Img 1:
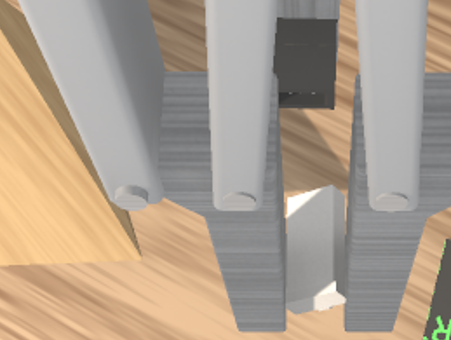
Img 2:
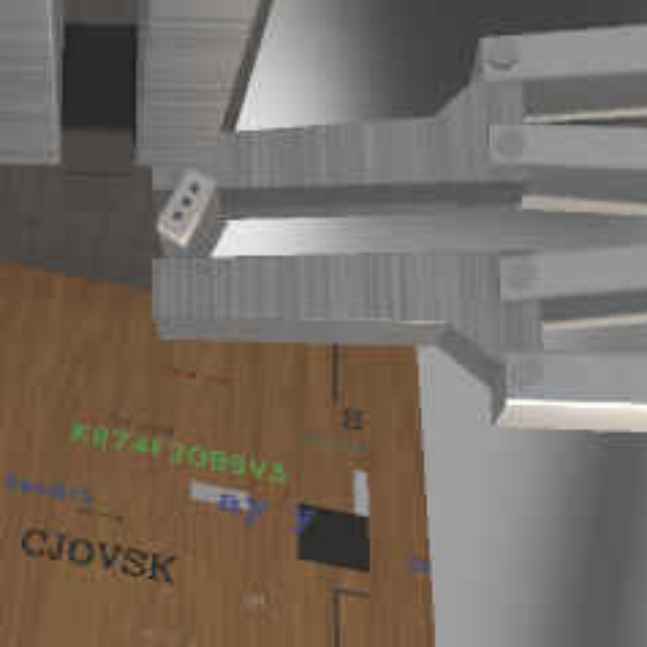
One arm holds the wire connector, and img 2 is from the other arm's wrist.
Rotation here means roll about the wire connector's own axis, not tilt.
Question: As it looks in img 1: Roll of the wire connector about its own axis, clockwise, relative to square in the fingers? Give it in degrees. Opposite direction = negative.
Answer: -31
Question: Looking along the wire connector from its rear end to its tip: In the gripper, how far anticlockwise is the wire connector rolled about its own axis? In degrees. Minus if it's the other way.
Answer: 31
